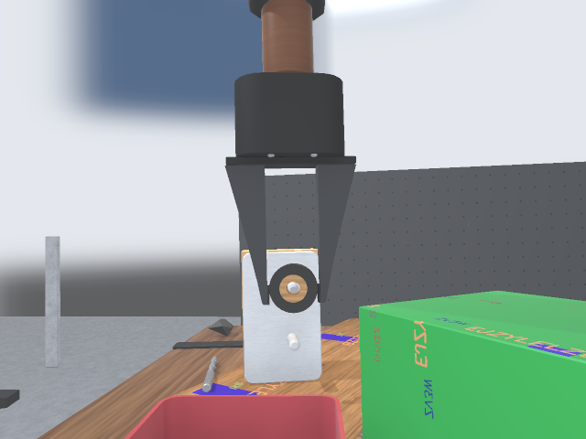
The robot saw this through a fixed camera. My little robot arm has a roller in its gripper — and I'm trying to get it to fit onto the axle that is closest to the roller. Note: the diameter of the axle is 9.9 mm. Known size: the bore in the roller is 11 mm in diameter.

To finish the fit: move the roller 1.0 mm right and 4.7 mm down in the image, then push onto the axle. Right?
Not yet. Swing the roller's rear end 8 deg right, pivoting on its leading end. Then make that move, and guide it straight on.
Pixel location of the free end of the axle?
(293, 290)
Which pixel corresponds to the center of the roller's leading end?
(293, 286)
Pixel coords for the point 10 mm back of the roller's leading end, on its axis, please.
(293, 288)
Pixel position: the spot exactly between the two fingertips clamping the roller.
(293, 303)
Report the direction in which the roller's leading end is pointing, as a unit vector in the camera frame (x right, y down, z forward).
[0.05, 0.03, 1.00]
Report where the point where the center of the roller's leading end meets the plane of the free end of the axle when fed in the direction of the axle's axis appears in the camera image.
(292, 284)
